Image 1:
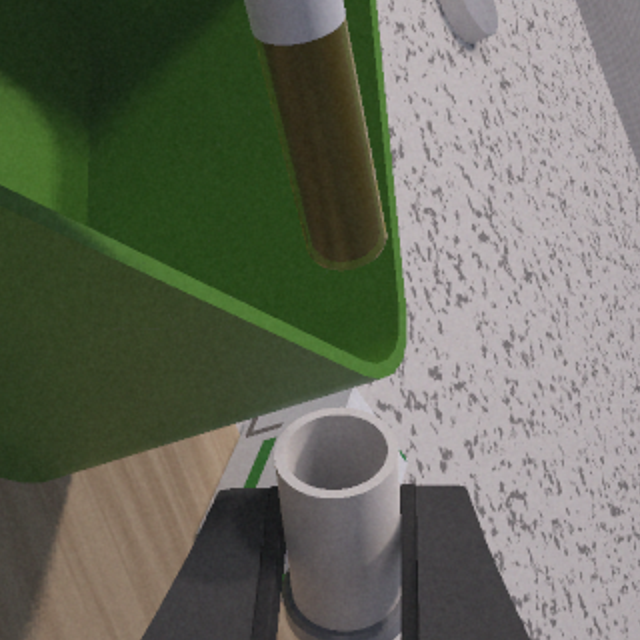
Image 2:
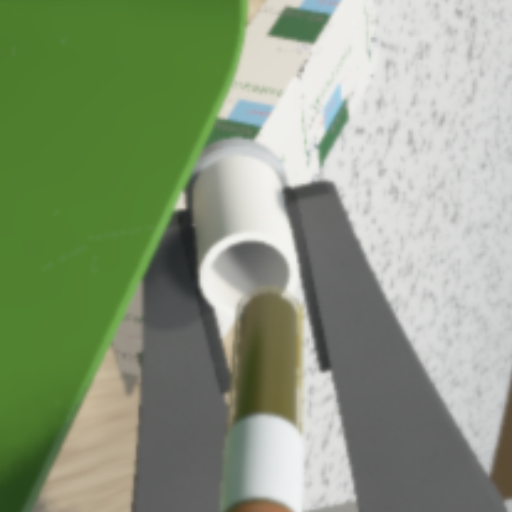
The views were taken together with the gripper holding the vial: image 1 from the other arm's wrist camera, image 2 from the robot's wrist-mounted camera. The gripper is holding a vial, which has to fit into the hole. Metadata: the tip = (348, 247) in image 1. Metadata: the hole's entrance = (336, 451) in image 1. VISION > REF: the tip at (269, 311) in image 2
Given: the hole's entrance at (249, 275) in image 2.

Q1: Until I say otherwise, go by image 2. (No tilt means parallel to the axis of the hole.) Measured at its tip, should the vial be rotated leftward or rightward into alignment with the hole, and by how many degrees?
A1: Leftward, 7°

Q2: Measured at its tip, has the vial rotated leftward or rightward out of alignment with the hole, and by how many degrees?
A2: Rightward, 7°

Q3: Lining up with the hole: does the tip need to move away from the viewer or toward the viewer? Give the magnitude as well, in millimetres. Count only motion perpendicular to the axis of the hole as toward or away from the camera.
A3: 9.2 mm away

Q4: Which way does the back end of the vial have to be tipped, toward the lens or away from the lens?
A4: Toward the lens

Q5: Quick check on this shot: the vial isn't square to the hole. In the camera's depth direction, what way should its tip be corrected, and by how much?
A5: Away from the camera, 2°

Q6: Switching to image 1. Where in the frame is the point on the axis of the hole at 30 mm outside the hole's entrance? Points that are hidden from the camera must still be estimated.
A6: (320, 266)

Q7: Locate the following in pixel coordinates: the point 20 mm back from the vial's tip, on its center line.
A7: (316, 103)

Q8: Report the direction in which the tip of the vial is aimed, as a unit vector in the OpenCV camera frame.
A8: [0.14, 0.74, 0.65]

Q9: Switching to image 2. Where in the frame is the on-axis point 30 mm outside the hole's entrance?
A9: (266, 381)

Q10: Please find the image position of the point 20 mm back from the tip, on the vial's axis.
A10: (265, 397)

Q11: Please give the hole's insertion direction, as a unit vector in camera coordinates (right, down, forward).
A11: [-0.11, -0.55, 0.83]

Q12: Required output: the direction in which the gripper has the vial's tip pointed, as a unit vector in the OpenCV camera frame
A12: [0.00, -0.59, 0.81]

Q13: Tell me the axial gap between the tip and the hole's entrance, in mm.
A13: 25.9

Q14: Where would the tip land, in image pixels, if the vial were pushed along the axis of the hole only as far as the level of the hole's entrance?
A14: (254, 224)

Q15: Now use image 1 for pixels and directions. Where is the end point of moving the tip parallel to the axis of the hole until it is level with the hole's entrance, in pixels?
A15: (357, 401)
